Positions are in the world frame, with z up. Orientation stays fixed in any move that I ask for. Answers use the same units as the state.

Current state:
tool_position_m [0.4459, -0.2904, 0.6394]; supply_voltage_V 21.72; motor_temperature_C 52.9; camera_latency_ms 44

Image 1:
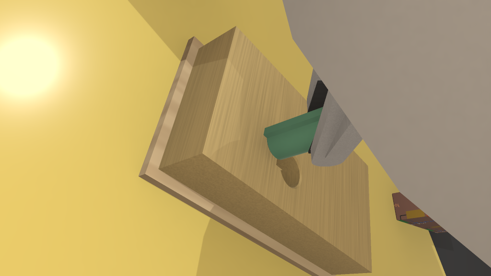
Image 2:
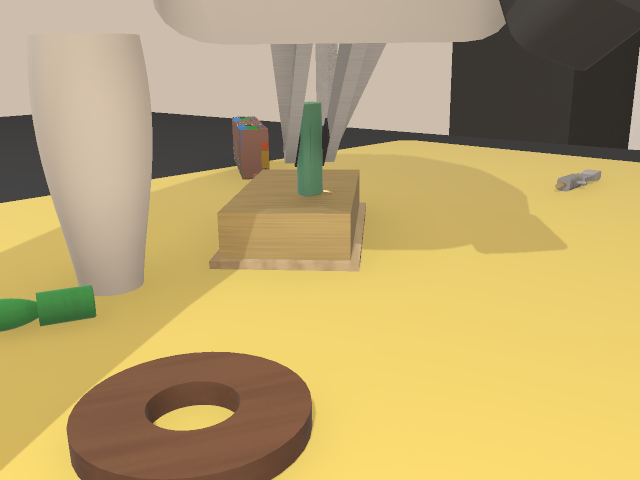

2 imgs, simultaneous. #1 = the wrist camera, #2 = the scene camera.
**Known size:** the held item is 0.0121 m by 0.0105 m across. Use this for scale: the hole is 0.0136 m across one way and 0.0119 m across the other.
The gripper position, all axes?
[0.4459, -0.2904, 0.6394]
